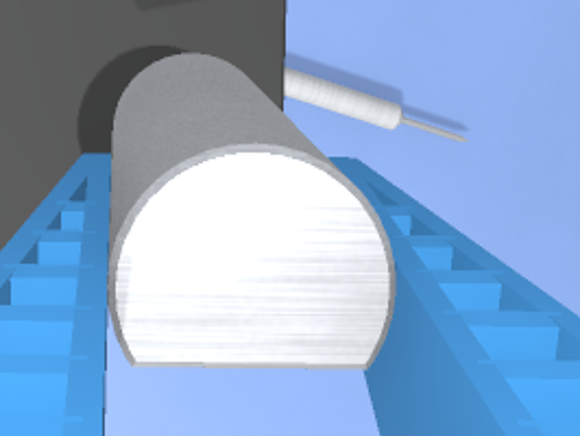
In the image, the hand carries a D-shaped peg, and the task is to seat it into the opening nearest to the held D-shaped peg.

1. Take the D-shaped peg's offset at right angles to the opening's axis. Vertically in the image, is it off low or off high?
High
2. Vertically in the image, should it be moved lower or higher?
Lower
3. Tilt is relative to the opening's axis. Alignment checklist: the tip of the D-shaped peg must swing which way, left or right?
left
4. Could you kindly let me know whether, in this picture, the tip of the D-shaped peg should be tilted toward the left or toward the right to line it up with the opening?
The tip should be tilted toward the left.
